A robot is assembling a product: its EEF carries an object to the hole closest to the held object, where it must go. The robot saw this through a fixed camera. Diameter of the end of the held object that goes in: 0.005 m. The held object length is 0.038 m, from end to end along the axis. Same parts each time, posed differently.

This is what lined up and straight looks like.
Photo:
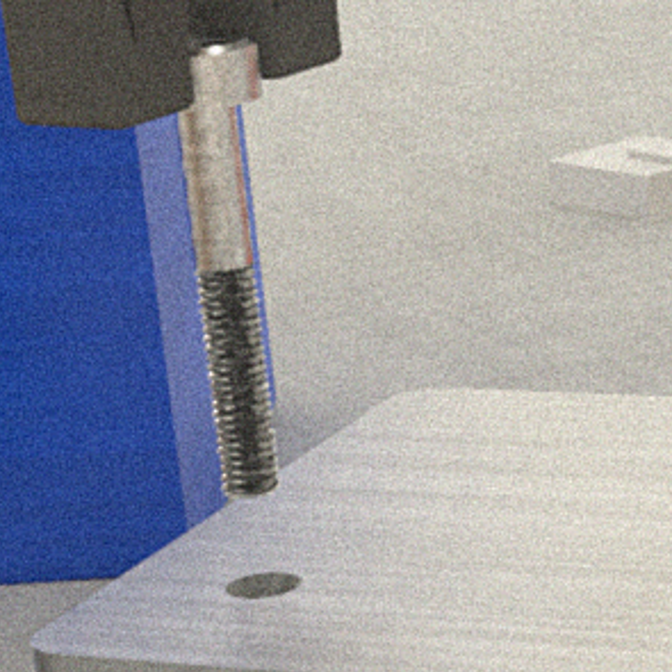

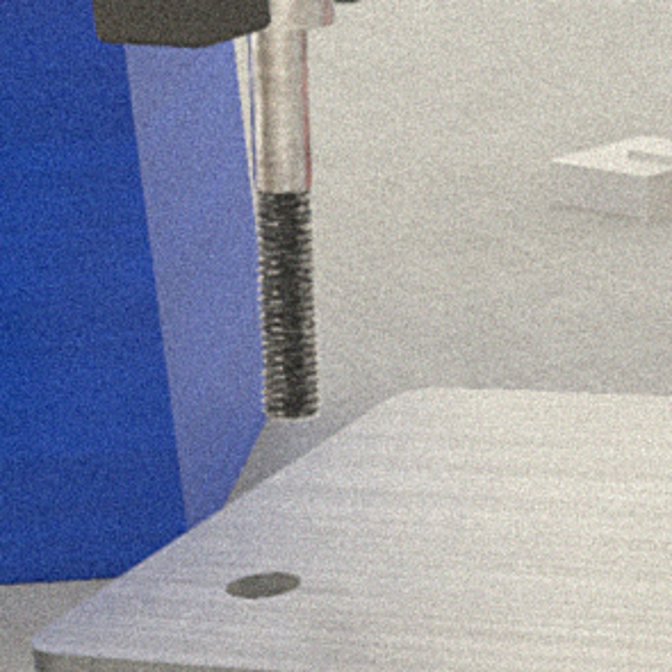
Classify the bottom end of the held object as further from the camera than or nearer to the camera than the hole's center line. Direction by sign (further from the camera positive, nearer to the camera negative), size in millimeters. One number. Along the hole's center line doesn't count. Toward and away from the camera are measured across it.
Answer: 4.8
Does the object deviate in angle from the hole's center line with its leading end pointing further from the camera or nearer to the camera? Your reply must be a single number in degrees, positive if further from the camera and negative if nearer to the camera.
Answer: -1
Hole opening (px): (263, 585)
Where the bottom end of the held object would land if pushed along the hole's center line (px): (309, 561)

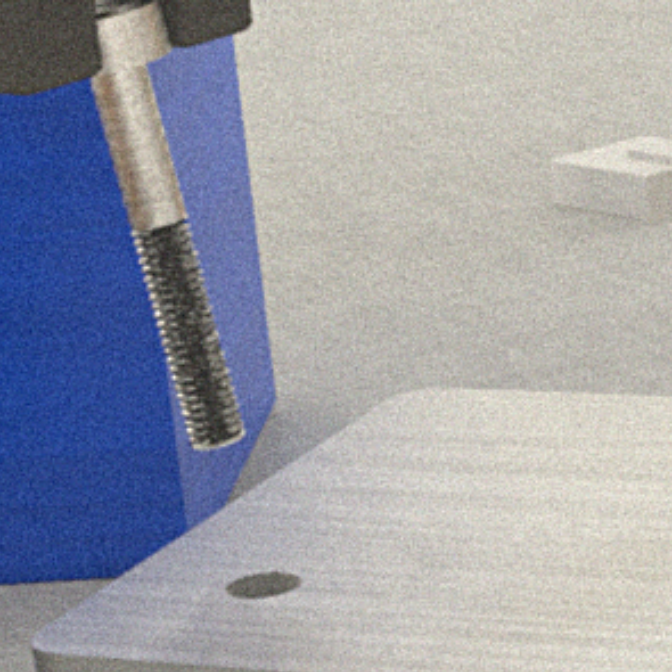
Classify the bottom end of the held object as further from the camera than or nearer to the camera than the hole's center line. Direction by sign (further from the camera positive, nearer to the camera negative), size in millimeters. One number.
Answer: 6.1
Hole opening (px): (263, 585)
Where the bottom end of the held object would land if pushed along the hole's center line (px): (234, 565)

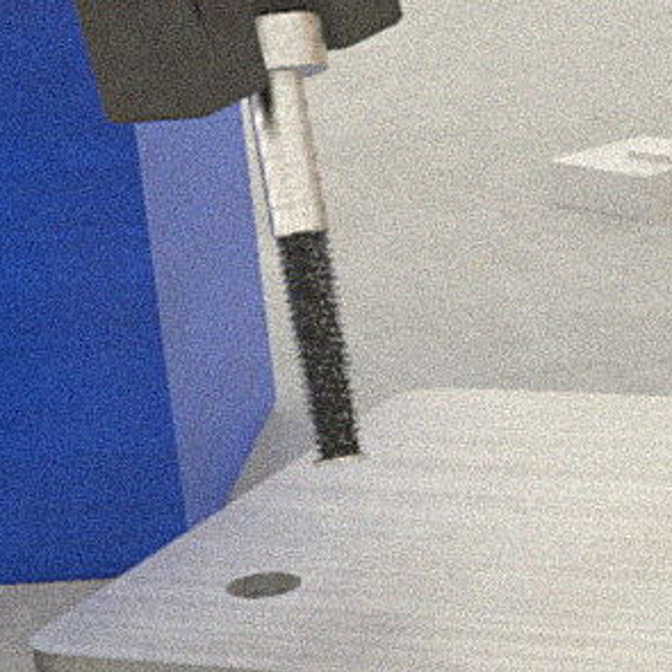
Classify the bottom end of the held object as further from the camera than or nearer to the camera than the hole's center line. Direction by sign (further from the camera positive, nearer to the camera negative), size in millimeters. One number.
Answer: 2.3
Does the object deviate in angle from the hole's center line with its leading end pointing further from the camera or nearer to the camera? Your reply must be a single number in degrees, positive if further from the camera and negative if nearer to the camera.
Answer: -19
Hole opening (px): (263, 585)
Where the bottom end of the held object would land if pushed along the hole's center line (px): (353, 565)

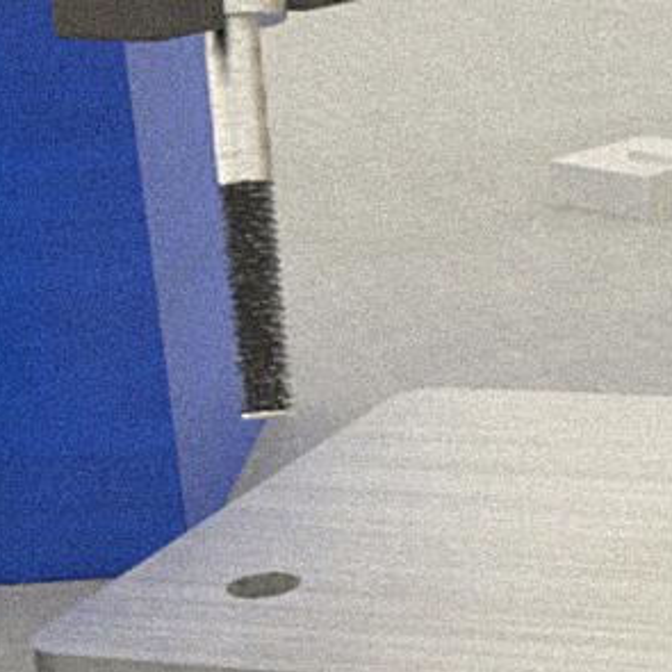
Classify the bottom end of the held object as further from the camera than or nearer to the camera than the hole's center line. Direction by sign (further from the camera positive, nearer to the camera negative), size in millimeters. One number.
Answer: 1.0
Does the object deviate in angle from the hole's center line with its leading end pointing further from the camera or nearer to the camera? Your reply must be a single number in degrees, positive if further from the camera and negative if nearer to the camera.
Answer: -19
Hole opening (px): (263, 585)
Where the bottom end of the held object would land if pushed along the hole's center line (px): (287, 578)

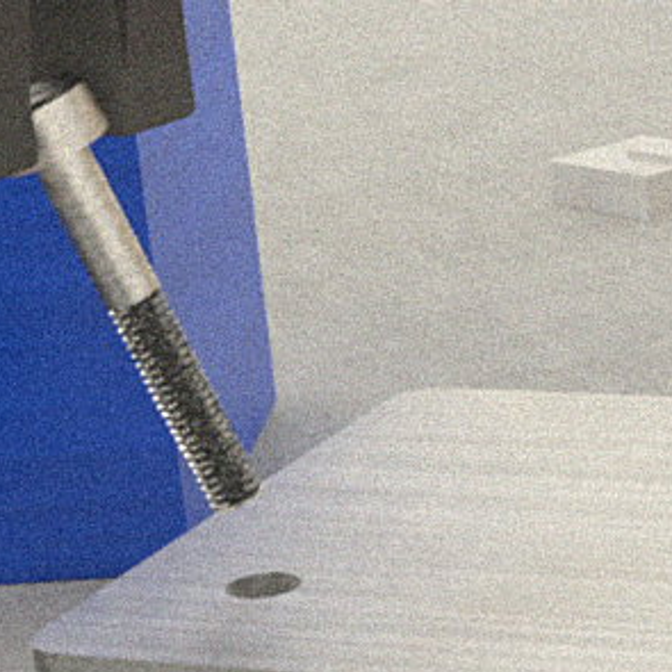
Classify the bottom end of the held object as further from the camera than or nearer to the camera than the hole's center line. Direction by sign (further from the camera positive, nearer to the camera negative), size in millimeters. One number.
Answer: 0.9
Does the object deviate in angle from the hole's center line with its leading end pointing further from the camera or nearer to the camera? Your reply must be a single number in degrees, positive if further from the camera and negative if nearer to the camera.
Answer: 1
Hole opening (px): (263, 585)
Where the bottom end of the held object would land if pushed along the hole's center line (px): (248, 583)

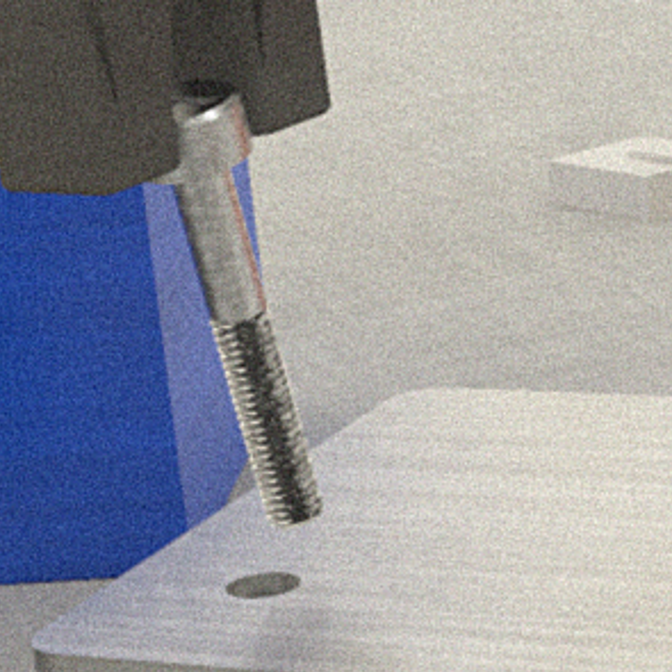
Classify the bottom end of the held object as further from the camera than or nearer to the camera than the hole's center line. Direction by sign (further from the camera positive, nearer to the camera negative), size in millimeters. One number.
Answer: 0.1
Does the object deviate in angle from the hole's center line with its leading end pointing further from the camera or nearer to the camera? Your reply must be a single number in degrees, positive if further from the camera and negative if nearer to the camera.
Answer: 10
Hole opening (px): (263, 585)
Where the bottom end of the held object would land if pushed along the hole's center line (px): (304, 579)

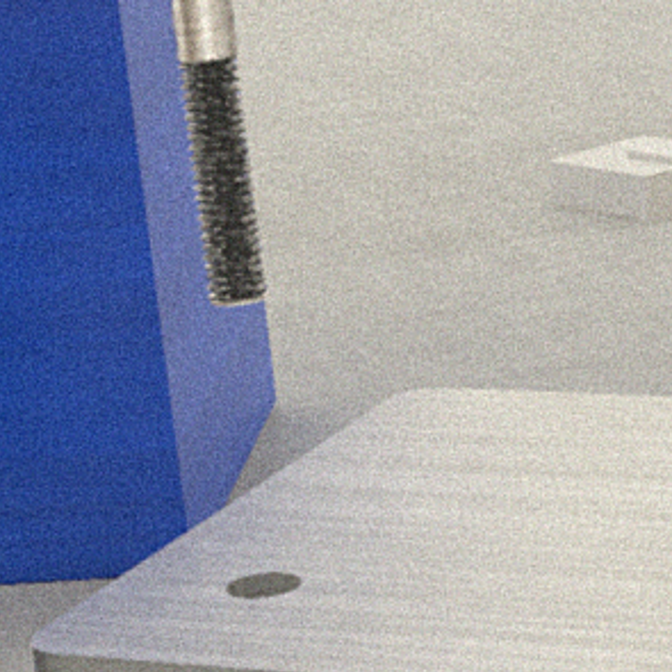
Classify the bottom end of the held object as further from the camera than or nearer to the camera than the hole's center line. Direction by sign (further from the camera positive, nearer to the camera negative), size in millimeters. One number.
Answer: -5.5
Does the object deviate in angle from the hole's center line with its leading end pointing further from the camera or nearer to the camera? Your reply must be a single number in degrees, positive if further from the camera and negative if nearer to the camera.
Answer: -3
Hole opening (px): (263, 585)
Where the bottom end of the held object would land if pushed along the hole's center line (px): (276, 605)
